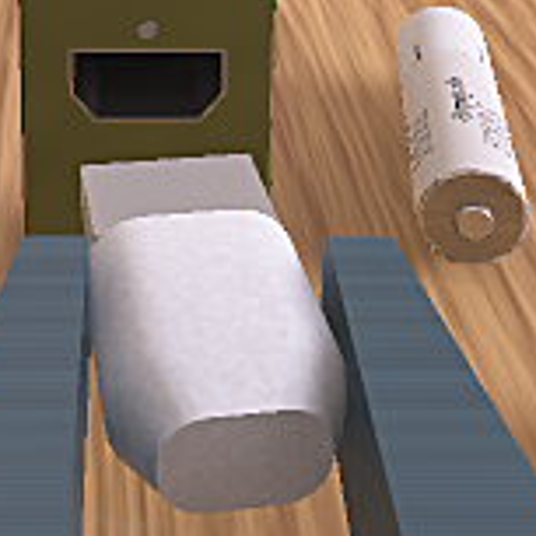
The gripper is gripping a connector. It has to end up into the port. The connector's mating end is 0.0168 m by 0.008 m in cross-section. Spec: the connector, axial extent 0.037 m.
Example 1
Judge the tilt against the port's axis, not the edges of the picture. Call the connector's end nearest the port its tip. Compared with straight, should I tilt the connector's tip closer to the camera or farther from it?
Closer to the camera.

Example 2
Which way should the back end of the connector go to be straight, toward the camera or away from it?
Away from the camera, by 2°.

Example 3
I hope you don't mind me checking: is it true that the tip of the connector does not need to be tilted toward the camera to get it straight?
No

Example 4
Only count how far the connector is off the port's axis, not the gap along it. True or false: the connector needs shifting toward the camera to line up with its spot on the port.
True

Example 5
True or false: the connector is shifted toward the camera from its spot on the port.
False

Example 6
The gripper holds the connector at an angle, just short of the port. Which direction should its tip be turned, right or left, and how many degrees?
Right, 8 degrees

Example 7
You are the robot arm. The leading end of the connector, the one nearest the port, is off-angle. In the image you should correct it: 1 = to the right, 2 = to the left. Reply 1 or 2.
1

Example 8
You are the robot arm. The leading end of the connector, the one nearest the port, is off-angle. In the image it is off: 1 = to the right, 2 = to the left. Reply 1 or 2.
2

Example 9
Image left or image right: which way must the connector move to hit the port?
Image left

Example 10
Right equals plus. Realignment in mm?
-1.6 mm

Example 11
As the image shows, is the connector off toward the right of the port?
Yes
